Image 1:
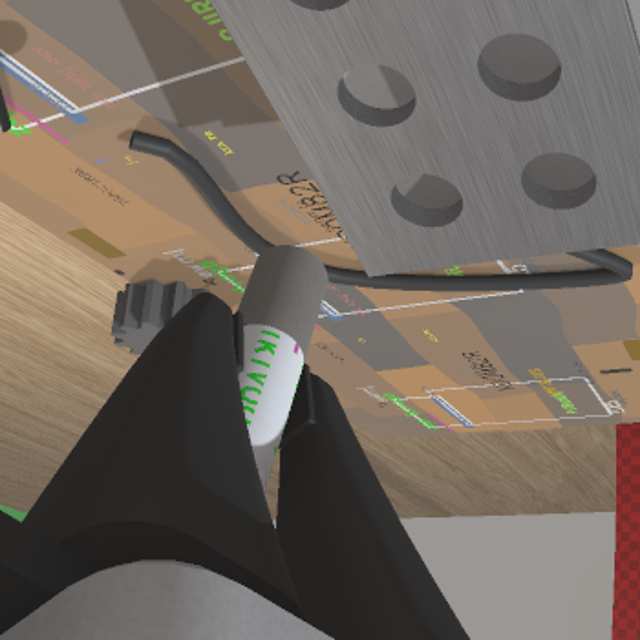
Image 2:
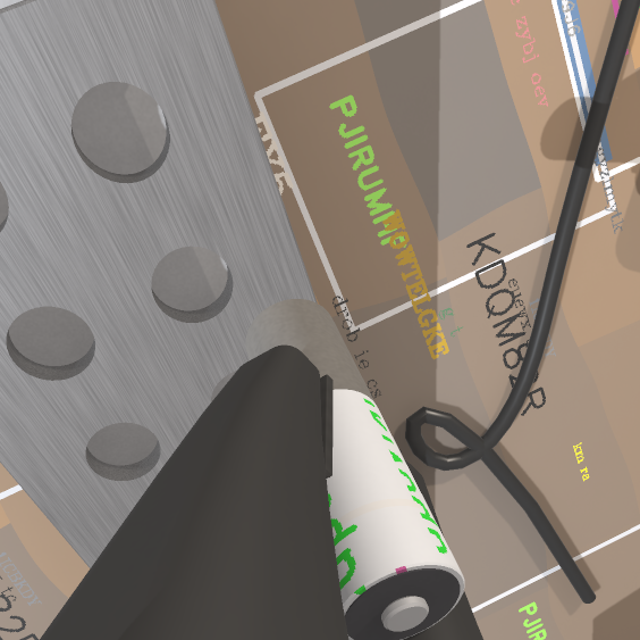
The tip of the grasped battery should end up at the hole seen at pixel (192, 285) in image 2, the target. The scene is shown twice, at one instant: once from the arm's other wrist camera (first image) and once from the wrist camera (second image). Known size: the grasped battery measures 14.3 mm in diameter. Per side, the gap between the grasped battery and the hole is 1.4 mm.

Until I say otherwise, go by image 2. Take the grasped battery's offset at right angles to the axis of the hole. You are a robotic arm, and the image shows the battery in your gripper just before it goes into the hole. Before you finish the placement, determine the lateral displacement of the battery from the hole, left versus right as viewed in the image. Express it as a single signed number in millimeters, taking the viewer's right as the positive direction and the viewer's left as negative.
+12.1 mm

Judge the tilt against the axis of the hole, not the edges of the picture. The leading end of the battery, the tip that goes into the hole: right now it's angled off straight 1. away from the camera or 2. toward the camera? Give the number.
2

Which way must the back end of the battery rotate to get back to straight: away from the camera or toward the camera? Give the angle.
Toward the camera, 7°

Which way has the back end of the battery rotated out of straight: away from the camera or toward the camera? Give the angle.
Away from the camera, 7°

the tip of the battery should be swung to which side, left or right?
left

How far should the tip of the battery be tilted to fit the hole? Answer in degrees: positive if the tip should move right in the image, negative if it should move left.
-3°

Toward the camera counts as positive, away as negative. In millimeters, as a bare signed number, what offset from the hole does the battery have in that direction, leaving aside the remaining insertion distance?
5.1

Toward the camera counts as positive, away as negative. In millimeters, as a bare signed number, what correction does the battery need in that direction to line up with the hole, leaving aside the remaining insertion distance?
-5.1

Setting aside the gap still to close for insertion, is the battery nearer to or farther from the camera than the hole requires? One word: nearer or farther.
nearer
